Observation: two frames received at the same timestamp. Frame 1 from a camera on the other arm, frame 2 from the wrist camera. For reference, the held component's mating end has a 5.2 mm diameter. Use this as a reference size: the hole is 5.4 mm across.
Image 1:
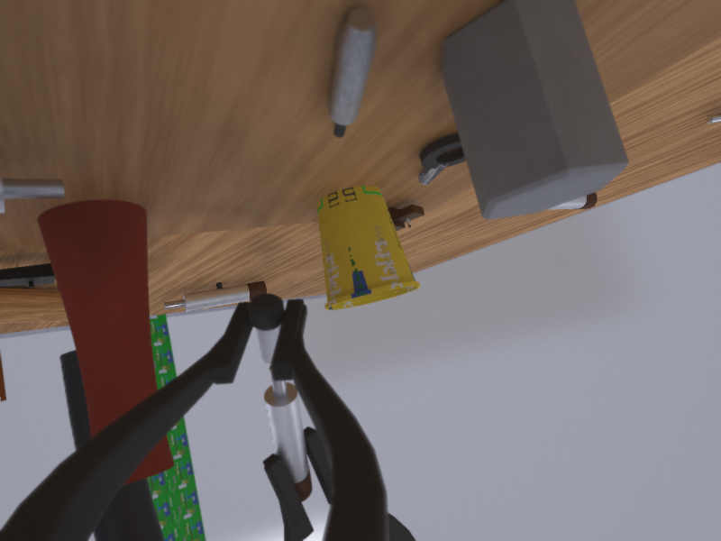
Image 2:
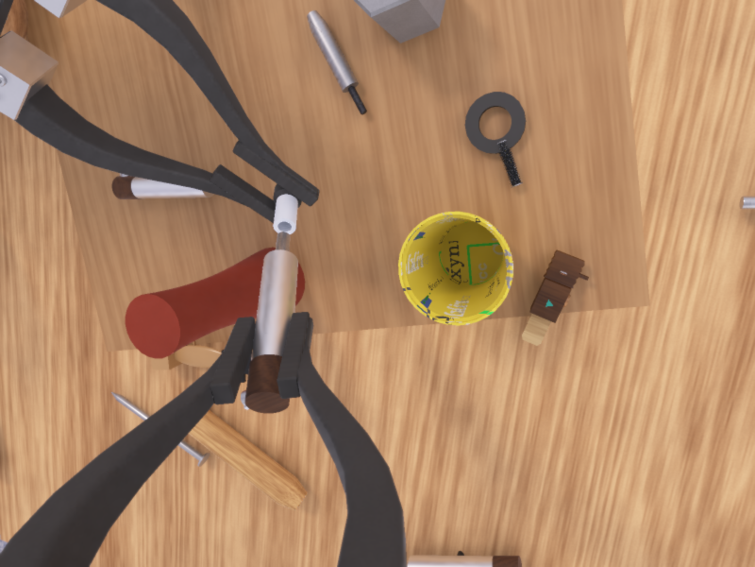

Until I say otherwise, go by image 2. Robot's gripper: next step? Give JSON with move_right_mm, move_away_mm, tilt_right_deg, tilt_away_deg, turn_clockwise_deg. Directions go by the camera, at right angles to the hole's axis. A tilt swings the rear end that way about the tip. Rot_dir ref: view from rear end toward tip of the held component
{"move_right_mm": 0.0, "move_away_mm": 0.1, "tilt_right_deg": 0, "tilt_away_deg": 0, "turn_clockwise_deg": 0}
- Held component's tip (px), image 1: (276, 366)
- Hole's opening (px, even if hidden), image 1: (274, 355)
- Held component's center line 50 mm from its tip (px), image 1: (291, 456)
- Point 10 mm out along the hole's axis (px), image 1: (277, 376)
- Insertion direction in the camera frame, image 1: [-0.04, -0.85, -0.53]
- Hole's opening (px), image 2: (284, 226)
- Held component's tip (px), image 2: (283, 236)
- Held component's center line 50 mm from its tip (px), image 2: (273, 341)
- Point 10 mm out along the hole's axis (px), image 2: (282, 244)
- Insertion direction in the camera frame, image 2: [-0.04, -0.75, 0.66]
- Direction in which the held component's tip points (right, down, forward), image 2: [-0.05, -0.75, 0.66]
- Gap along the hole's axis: 5.4 mm
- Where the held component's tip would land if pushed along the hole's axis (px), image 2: (284, 226)
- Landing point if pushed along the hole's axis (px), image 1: (274, 355)

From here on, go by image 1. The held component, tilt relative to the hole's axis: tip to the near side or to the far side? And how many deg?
0 deg
